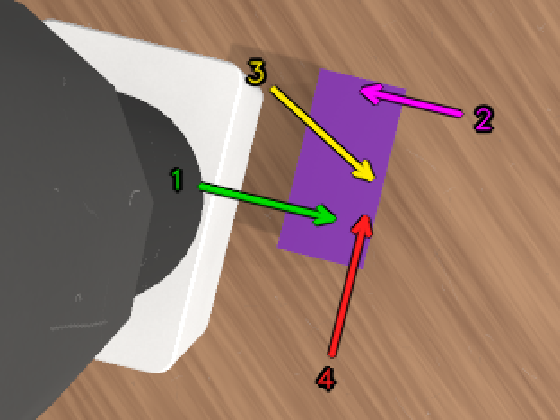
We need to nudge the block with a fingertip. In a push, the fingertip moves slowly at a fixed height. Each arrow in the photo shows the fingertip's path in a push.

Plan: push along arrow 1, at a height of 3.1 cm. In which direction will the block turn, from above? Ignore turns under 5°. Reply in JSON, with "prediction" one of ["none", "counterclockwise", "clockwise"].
{"prediction": "counterclockwise"}
